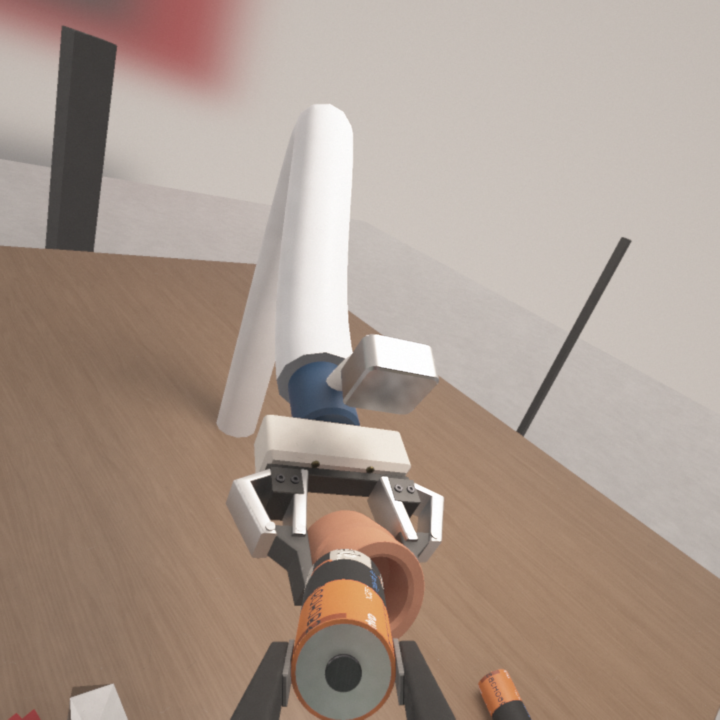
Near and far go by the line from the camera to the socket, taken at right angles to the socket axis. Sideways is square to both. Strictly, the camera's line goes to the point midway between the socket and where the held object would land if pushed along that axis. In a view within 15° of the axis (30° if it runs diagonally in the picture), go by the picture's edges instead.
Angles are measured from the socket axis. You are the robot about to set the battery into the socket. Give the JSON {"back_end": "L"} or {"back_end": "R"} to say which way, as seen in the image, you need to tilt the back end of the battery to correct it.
{"back_end": "R"}

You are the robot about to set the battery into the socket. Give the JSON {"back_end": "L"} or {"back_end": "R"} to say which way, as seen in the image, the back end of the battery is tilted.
{"back_end": "L"}

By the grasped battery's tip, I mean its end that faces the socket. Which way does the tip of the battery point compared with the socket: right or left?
Right

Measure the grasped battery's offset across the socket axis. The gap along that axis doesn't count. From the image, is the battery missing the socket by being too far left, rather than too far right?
Yes

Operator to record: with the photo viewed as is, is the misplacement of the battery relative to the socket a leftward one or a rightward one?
Leftward

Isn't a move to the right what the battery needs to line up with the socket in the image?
Yes

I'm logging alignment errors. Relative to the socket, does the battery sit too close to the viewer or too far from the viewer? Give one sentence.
It sits too close to the viewer.

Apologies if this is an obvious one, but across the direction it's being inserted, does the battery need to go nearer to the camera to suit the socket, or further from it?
further
